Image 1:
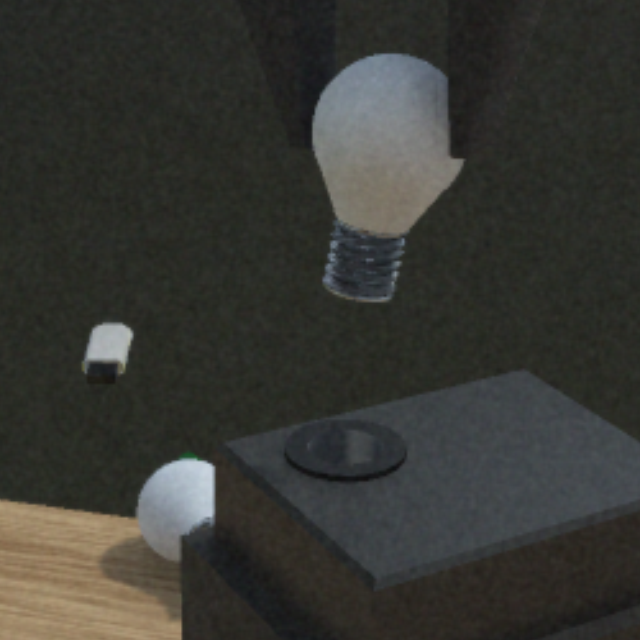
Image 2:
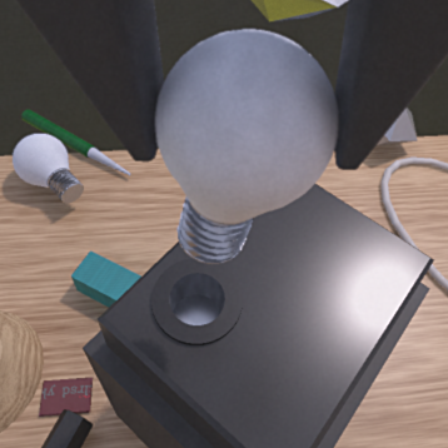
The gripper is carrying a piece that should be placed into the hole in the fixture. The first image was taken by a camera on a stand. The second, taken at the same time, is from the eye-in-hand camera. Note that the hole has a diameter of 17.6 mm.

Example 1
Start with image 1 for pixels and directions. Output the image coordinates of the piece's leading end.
(357, 290)
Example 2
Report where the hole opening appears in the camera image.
(345, 446)
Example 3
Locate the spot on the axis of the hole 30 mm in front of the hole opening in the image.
(348, 329)
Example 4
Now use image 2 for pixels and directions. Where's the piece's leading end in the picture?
(210, 237)
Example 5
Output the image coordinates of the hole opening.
(197, 298)
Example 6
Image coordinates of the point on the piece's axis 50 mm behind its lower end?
(262, 72)
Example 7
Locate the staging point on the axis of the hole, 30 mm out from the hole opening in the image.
(199, 252)
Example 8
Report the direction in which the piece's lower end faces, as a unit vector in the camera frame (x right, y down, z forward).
[-0.21, 0.67, 0.71]
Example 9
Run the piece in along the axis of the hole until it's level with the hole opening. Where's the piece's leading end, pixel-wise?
(205, 303)
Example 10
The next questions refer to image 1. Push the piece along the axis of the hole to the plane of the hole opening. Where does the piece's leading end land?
(353, 451)
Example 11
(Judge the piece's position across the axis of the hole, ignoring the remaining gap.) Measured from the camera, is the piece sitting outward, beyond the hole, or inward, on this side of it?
Inward
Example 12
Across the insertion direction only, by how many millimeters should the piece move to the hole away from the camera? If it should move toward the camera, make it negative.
+2.5 mm
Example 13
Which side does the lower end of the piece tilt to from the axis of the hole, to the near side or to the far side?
near side
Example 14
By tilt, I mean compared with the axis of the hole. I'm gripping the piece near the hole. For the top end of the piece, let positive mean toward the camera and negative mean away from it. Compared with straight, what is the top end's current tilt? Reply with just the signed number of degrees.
-2
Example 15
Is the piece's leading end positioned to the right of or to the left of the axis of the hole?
right
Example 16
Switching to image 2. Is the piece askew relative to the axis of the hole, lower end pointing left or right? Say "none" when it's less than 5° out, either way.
left
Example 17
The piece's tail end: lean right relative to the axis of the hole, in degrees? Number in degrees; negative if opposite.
+8
